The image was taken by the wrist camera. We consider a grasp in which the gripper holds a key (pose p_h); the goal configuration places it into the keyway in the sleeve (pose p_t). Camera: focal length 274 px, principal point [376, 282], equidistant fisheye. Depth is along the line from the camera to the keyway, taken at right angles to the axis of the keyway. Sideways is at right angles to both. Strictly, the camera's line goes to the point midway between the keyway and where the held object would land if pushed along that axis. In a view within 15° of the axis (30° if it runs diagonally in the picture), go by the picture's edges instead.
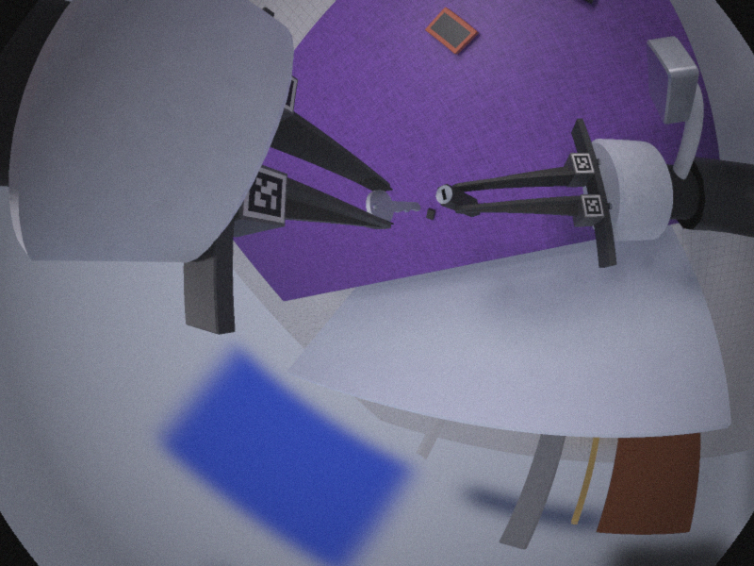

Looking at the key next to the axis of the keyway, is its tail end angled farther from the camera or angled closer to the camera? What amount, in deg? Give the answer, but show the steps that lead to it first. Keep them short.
Tip at [419, 207]
50 mm back along its center line: [371, 207]
If it were straight, that would be at [369, 193]
The difference has a component of 5.5 px closer to the camera
At about 1.1 px/mm, that's 5.5 / 1.1 = 5.0 mm
Its tail end leans asin(5.0 / 50) = 6° that way, so its tip points farther from the camera
So: closer, 6 degrees

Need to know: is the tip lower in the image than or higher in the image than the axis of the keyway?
lower

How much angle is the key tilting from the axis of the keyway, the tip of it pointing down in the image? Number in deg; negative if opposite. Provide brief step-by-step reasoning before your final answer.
Tip at [419, 207]
50 mm back along its center line: [371, 207]
If it were straight, that would be at [369, 193]
The difference has a component of 11.9 px down in the image
At about 1.64 px/mm, that's 11.9 / 1.64 = 7.3 mm
Its tail end leans asin(7.3 / 50) = 8° that way, so its tip points up in the image
So: -8

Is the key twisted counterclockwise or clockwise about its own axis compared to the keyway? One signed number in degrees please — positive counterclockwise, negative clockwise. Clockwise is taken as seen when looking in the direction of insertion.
-9

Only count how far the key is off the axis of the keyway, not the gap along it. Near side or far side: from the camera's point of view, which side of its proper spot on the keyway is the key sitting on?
Far side

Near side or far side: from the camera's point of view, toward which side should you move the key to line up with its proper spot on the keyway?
Near side

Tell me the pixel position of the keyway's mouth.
[444, 194]

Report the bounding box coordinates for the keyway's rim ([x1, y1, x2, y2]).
[441, 188, 446, 200]

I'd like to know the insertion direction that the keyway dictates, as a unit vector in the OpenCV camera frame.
[0.72, -0.02, 0.70]

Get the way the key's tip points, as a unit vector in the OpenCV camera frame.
[0.69, -0.20, 0.70]

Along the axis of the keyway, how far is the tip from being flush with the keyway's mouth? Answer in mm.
3.7 mm

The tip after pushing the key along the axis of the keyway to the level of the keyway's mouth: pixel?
[422, 208]

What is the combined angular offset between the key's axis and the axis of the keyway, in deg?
10 degrees
